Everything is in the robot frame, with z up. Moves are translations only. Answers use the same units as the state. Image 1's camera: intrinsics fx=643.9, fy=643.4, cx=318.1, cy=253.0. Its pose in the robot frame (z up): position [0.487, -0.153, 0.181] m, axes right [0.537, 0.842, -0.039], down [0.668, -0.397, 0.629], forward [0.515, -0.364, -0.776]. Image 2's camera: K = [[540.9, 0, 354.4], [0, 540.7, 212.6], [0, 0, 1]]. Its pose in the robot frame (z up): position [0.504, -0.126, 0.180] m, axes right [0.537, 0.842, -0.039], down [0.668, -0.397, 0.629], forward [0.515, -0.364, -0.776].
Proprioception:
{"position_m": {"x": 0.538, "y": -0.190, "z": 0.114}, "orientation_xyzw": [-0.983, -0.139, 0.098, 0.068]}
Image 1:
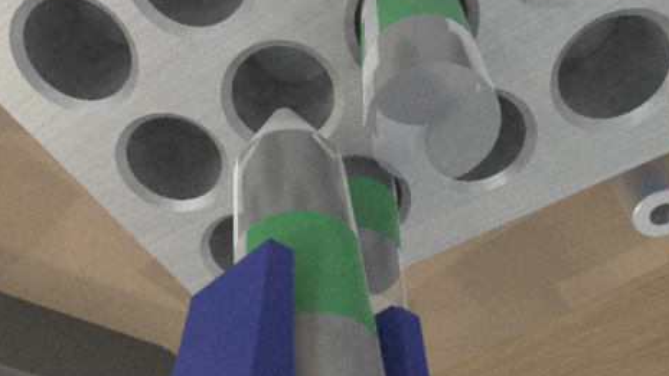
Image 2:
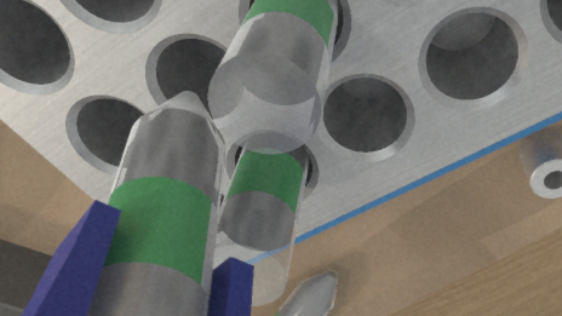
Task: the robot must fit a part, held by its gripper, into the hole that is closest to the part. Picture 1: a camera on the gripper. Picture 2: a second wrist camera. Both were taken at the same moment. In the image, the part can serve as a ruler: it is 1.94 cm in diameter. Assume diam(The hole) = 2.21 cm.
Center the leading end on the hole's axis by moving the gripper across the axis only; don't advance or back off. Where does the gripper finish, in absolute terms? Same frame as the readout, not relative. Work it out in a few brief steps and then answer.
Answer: Now at {"x": 0.538, "y": -0.190, "z": 0.114}
Move by {"x": 0.001, "y": -0.002, "z": 0.000}
x: 0.538 + 0.001 = 0.539
y: -0.190 - 0.002 = -0.192
z: 0.114 + 0.000 = 0.114
Answer: {"x": 0.539, "y": -0.192, "z": 0.114}

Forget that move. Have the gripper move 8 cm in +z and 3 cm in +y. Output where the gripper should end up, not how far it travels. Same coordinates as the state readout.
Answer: {"x": 0.538, "y": -0.160, "z": 0.194}
